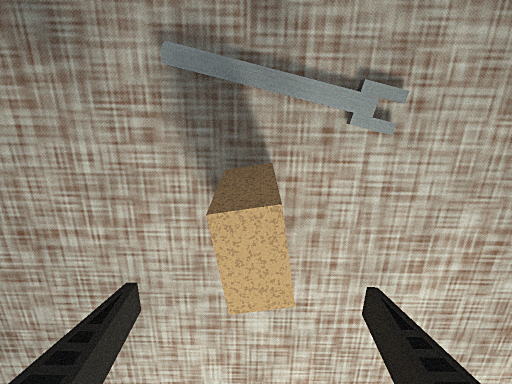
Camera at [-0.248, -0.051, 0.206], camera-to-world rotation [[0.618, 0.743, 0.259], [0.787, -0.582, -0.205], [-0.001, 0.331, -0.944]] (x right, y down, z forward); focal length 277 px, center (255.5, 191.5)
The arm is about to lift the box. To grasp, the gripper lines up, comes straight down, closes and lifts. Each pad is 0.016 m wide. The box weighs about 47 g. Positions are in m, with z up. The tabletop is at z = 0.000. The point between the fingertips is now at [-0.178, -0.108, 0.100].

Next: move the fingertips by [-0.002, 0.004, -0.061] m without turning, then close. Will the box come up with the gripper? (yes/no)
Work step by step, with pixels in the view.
Open fingertips: [177, 228] and [334, 231]
Their height above the table: 0.039 m
Way in: clear.
The fingers overlap it by 0.046 m from their tips.
Width at the pads: 0.039 m
Once gripped, the pads press on it about 10° from head-on.
Weight: about 47 g
Center of mass: [254, 226], 0.005 m horizontally from the middle of where it's gripped
The pads can hold that.
Answer: yes

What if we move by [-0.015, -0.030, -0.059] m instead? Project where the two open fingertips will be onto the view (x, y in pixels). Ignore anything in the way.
[126, 245] and [282, 248]

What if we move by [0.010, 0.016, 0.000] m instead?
[179, 293] and [405, 298]

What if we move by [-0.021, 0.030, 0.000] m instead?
[152, 228] and [399, 233]

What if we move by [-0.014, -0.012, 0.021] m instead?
[71, 325] and [339, 330]
